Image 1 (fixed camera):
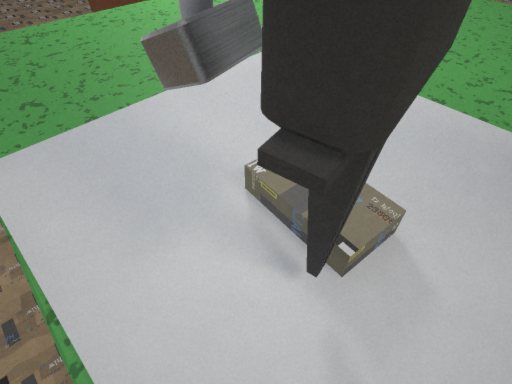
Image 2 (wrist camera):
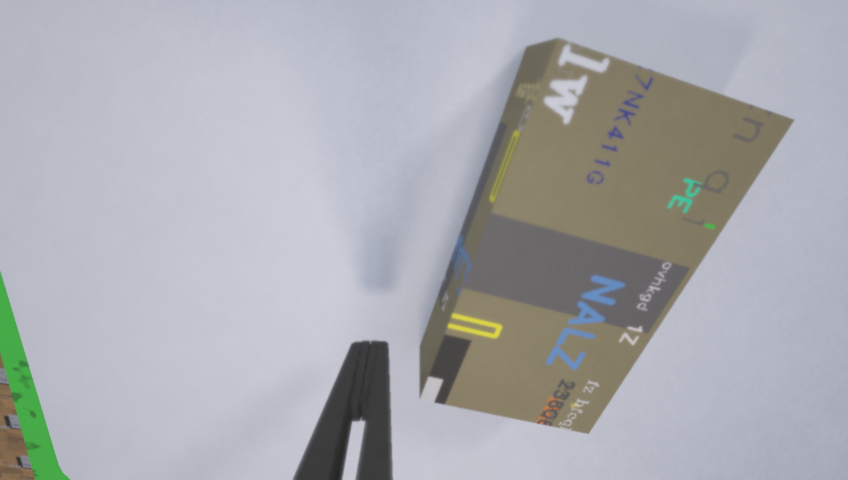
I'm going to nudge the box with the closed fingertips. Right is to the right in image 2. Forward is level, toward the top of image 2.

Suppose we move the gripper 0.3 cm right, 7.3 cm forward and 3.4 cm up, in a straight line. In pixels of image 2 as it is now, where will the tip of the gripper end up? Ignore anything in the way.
(328, 53)

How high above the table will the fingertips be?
5.0 cm

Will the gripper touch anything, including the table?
No.
